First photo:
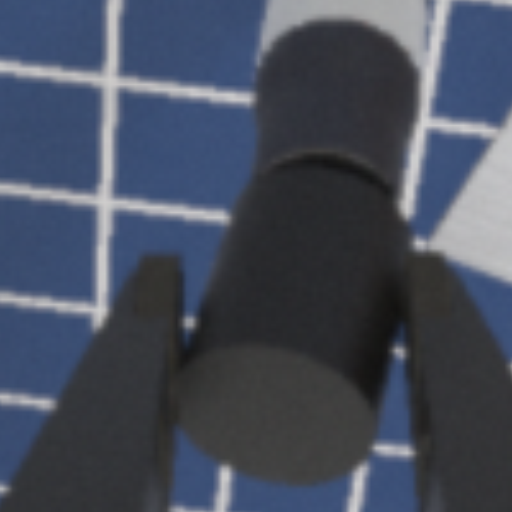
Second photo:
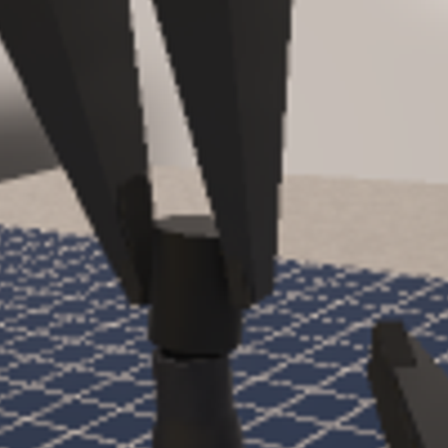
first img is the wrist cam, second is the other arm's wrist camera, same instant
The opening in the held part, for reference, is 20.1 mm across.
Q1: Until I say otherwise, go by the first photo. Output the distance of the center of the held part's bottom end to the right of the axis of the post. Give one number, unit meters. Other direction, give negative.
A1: 0.0002
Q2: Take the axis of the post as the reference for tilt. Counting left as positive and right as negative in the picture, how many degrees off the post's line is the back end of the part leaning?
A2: 6°
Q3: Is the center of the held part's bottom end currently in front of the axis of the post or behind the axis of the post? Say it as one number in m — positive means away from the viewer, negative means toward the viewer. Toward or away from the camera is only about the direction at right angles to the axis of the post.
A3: 0.0020
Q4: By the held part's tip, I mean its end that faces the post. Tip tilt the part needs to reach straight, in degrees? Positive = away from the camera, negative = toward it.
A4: +5°
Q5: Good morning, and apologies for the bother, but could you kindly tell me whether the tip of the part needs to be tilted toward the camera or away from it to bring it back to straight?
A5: Away
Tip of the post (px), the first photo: (323, 213)
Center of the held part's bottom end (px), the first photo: (322, 235)
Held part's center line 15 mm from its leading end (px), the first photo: (297, 327)
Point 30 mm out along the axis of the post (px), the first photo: (302, 392)
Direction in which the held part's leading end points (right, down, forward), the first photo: [0.20, -0.62, 0.76]
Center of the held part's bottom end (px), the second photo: (194, 339)
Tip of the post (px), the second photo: (190, 349)
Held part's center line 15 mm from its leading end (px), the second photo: (198, 279)
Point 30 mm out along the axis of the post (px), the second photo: (180, 227)
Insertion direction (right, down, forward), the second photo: [0.09, 0.98, 0.18]
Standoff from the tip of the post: 0.0017 m
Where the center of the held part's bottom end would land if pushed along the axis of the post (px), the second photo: (195, 346)
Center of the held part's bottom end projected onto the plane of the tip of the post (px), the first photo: (323, 226)
